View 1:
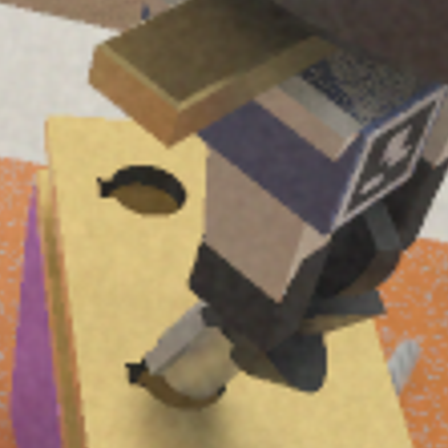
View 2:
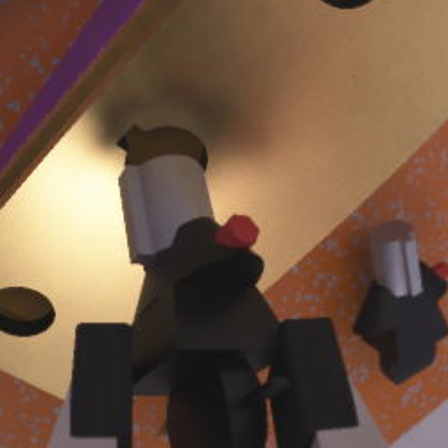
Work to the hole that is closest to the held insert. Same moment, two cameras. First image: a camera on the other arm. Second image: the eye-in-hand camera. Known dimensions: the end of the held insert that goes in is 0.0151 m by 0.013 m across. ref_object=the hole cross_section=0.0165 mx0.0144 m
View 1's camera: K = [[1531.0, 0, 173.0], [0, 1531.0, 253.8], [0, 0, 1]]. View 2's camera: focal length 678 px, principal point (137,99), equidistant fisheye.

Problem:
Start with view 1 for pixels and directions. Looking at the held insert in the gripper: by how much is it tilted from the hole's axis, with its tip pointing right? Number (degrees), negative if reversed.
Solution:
-22
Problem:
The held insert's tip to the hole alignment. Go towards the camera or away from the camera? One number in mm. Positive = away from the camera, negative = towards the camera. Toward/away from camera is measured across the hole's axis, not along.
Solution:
0.5
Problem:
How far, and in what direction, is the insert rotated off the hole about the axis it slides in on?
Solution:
18 degrees counterclockwise
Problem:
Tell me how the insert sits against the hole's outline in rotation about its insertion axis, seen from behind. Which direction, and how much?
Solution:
Counterclockwise, 18 degrees
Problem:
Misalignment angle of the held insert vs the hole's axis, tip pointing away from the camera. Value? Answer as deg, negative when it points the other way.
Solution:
7
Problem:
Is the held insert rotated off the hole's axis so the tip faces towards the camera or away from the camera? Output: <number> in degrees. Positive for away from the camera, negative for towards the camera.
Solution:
7
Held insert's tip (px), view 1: (188,363)
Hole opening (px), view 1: (183,375)
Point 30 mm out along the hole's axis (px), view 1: (221,243)
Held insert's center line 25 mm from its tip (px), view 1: (273,291)
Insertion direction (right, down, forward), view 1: [-0.19, 0.72, 0.66]
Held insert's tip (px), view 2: (166,176)
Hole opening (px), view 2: (166,162)
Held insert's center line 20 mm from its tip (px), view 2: (186,279)
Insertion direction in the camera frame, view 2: [-0.05, -0.44, 0.90]
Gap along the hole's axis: 3.7 mm
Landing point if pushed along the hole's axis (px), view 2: (164,165)
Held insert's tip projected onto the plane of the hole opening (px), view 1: (183,378)
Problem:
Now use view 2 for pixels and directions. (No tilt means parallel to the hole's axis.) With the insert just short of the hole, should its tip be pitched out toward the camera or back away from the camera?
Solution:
Back away from the camera
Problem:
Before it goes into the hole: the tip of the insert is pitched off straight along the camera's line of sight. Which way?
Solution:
Toward the lens
